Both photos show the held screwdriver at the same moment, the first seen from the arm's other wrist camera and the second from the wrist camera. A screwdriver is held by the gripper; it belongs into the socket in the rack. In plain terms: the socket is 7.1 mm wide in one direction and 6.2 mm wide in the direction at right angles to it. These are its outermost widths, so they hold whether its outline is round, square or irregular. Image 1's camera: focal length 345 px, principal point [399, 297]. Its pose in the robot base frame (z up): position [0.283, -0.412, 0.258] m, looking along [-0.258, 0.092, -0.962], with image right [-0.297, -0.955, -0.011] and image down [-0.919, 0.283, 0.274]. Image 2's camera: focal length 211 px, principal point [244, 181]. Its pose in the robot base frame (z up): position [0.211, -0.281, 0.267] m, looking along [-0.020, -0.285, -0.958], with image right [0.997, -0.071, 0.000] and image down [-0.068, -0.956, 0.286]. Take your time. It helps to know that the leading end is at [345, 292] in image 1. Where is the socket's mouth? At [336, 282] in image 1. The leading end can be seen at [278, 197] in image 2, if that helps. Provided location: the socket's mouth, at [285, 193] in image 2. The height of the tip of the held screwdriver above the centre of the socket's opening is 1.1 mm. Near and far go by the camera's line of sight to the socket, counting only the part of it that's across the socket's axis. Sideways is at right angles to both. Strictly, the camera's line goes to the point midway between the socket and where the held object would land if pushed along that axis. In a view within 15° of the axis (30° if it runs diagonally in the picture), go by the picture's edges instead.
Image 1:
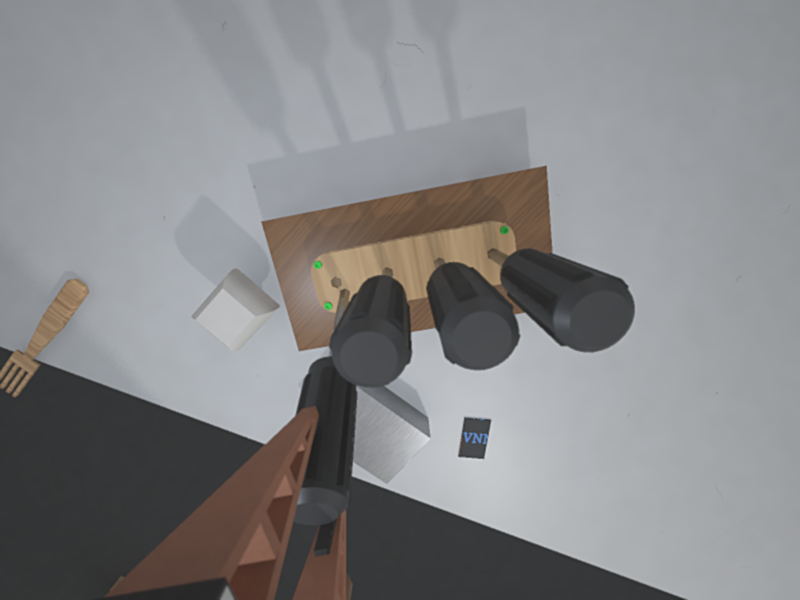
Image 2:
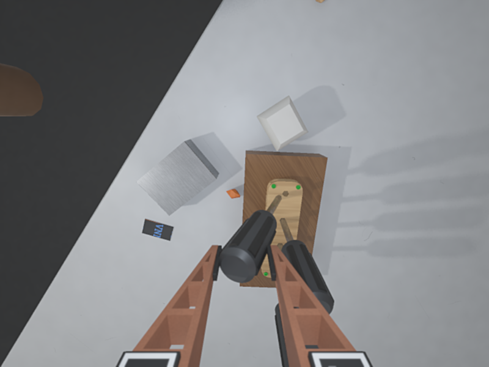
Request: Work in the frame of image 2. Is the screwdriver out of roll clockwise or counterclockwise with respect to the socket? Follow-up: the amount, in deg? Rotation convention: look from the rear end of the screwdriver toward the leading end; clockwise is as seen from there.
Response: clockwise, 20°
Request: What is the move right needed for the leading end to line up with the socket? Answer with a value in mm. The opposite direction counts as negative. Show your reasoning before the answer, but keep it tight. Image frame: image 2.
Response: Leading end at [278, 197], socket at [285, 193]
Gap along the axis ≈ 1.1 mm
Pushed straight in, it lands at [278, 197]
Its miss has a component of 7.5 px left
Scale that way ≈ 0.95 px/mm
Offset = 7.5 / 0.95 = 7.9 mm
Answer: +7.9
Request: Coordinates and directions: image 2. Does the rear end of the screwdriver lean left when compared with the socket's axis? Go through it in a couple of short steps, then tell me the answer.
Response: Leading end at [278, 197]
50 mm back along its center line: [267, 216]
If it were straight, that would be at [288, 219]
The difference has a component of 17.5 px left
At about 1.2 px/mm, that's 17.5 / 1.2 = 14.6 mm
Its rear end leans asin(14.6 / 50) = 17° that way, so its leading end points right
Answer: yes
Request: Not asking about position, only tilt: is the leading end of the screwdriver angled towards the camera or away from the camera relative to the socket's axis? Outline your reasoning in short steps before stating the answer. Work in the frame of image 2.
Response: Leading end at [278, 197]
50 mm back along its center line: [267, 216]
If it were straight, that would be at [288, 219]
The difference has a component of 9.7 px towards the camera
At about 1.09 px/mm, that's 9.7 / 1.09 = 8.9 mm
Its rear end leans asin(8.9 / 50) = 10° that way, so its leading end points away from the camera
Answer: away
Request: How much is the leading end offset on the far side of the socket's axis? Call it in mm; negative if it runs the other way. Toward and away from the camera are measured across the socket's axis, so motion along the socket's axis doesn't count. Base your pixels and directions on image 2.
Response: +0.1
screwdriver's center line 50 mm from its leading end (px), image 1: [336, 351]
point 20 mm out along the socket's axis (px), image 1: [329, 291]
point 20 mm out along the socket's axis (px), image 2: [289, 200]
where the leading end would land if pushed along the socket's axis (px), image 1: [345, 292]
